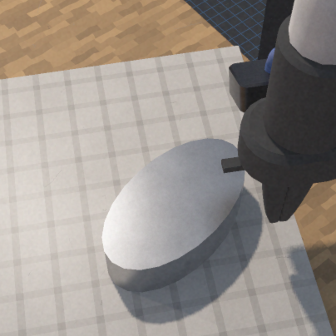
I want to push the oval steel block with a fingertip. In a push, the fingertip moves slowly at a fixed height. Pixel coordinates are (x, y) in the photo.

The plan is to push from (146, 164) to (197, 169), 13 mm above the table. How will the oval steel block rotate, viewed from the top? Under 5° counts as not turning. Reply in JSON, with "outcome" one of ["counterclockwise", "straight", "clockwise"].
{"outcome": "clockwise"}
